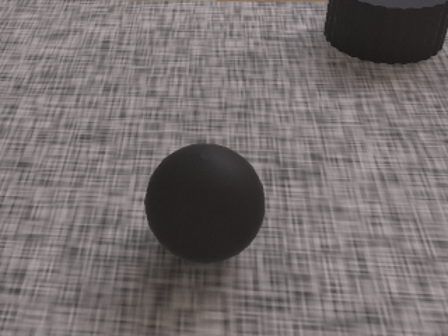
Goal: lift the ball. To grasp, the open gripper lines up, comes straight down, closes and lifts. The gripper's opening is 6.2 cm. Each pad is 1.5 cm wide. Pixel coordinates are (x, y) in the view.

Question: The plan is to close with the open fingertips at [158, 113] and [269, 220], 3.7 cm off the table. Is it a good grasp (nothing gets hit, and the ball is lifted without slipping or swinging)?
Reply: No
